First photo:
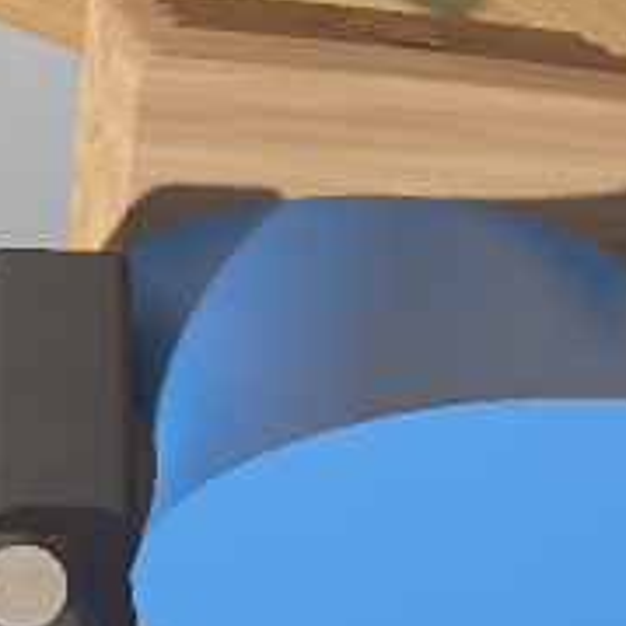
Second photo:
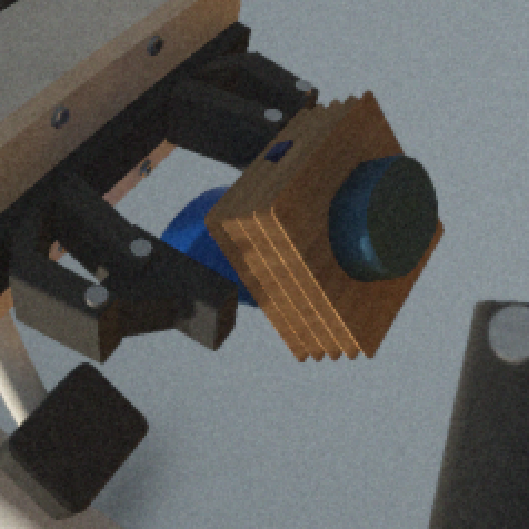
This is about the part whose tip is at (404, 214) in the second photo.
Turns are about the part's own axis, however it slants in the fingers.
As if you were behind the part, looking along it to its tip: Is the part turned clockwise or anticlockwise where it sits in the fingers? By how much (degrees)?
Clockwise, 2°
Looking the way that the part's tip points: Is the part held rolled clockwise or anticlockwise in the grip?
Clockwise
